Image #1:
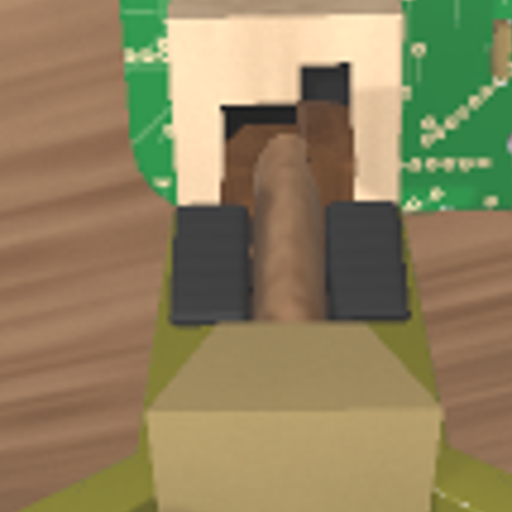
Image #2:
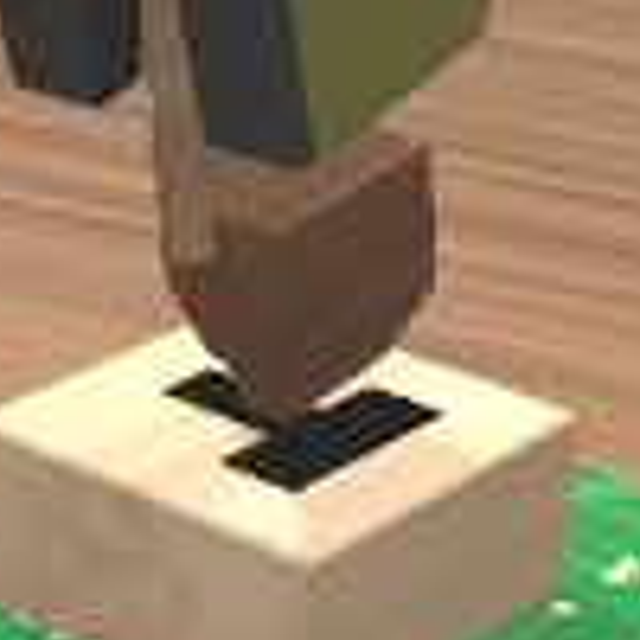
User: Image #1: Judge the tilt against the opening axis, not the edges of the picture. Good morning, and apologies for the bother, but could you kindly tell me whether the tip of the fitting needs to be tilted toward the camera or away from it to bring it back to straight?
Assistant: Away

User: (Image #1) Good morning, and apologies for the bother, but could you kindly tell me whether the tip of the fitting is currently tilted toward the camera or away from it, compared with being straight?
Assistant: Toward

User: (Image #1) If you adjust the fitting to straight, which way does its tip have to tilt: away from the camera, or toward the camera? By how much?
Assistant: Away from the camera, 9 degrees
